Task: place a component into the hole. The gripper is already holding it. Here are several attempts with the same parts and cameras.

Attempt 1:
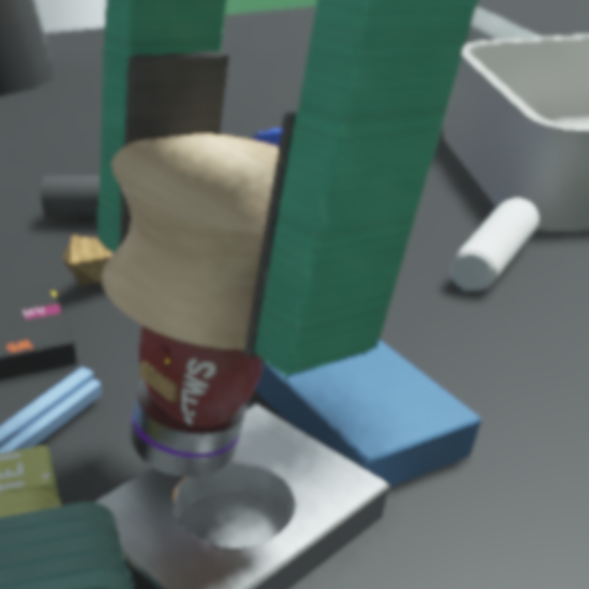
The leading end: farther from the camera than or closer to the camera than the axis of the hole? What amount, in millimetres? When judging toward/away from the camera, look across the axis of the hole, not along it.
Farther, 14.9 mm
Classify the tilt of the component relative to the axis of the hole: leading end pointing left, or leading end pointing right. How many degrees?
Left, 10.0°
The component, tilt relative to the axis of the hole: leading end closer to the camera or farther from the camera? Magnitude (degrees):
Closer, 1.0°

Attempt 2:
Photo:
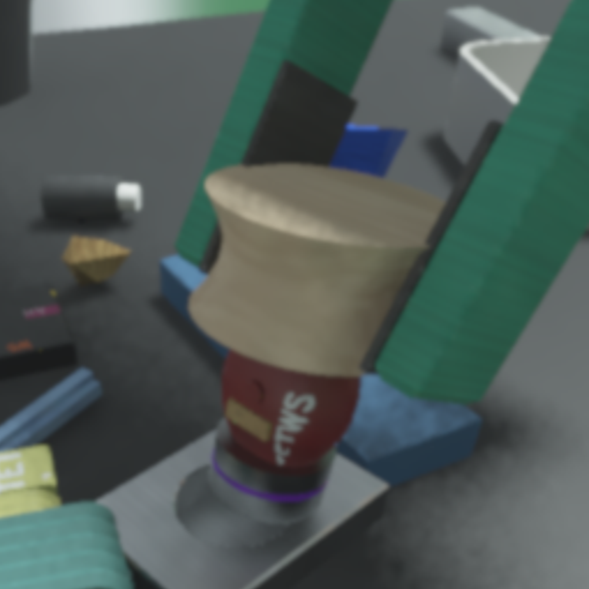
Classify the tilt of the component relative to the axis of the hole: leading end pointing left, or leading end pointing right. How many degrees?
Left, 7.8°
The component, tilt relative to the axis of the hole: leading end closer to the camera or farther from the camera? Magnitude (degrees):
Closer, 7.3°

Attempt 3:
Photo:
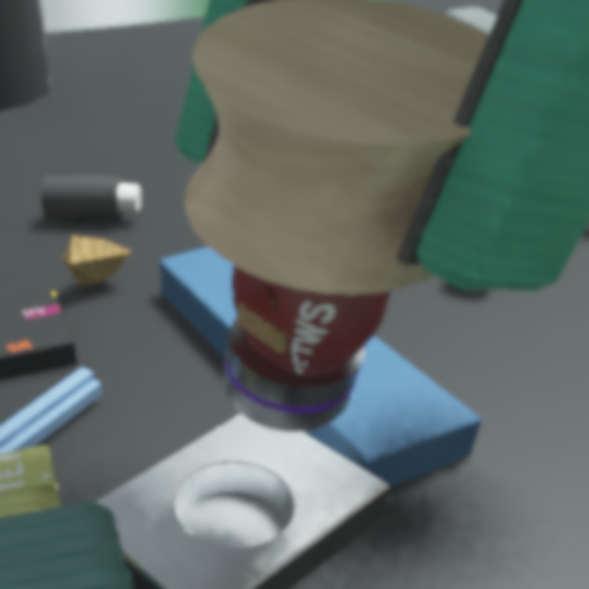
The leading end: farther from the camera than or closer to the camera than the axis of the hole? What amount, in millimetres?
Farther, 3.9 mm
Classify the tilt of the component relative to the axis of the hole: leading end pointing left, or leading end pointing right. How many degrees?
Left, 4.8°
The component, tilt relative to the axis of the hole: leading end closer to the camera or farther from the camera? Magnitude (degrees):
Farther, 8.2°

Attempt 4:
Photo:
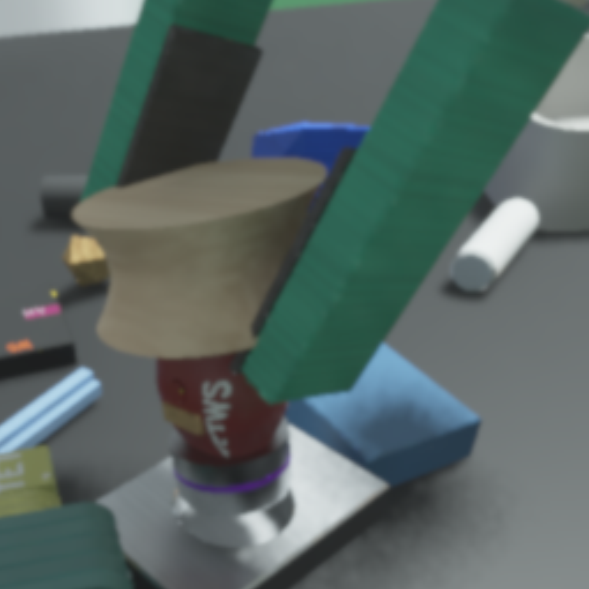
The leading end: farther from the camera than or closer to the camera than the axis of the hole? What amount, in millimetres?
Closer, 0.2 mm
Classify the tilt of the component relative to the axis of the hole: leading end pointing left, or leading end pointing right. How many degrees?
Right, 7.8°
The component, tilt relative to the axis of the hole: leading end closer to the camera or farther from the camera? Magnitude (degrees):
Closer, 9.6°

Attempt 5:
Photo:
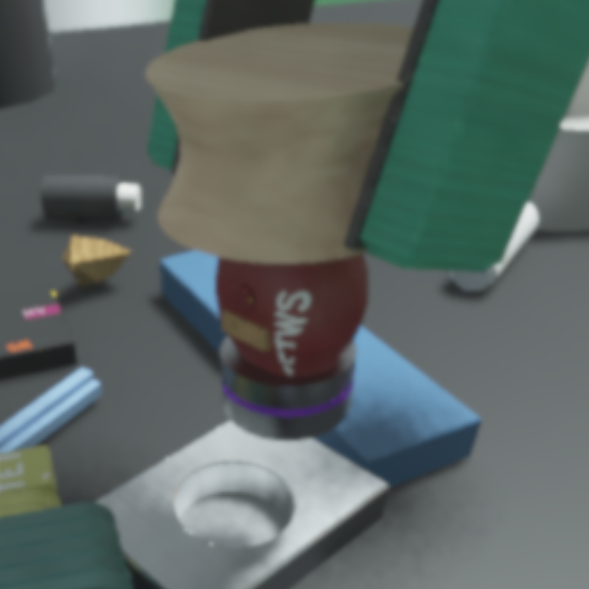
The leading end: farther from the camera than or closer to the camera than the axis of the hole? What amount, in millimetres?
Farther, 1.8 mm
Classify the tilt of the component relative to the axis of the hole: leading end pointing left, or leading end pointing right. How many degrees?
Right, 2.8°
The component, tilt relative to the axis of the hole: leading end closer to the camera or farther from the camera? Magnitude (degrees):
Closer, 1.8°

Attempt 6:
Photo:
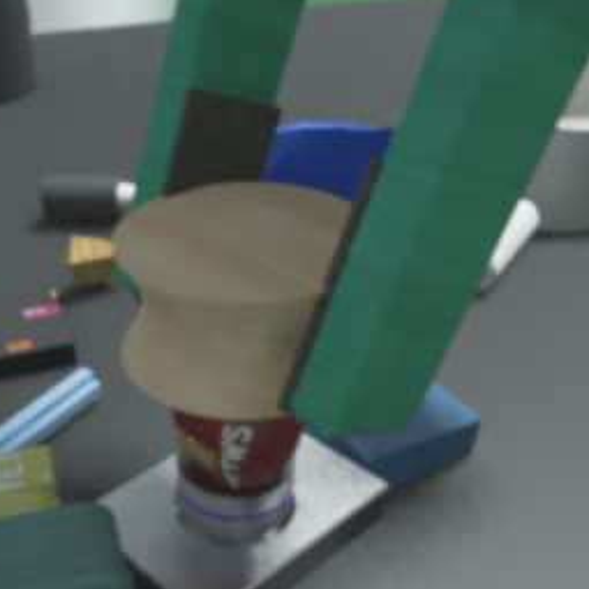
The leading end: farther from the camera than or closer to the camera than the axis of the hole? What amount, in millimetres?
0.0 mm
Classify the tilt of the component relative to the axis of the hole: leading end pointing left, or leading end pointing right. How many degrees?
0.0°
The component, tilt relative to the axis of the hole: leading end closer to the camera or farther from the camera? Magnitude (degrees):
0.0°

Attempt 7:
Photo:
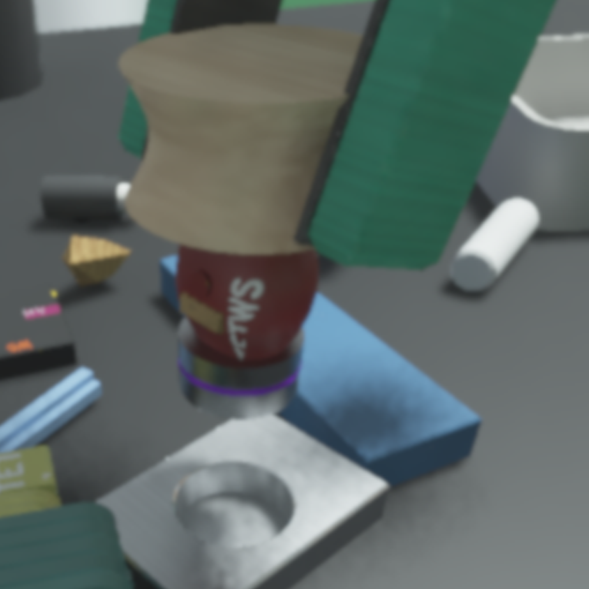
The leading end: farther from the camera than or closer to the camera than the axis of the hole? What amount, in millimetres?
Farther, 10.3 mm
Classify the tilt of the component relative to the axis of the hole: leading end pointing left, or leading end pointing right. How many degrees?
Left, 1.7°
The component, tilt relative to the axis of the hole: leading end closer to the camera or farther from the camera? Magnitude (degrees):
Closer, 0.3°

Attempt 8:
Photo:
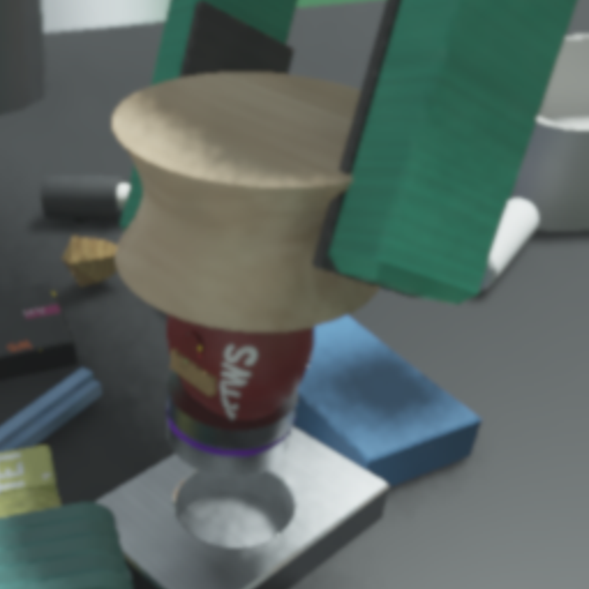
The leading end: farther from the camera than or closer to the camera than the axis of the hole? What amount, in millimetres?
Closer, 1.0 mm
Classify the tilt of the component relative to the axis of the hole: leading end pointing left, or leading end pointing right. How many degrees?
Left, 3.9°
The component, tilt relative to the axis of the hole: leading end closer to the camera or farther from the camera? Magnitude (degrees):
Farther, 1.8°
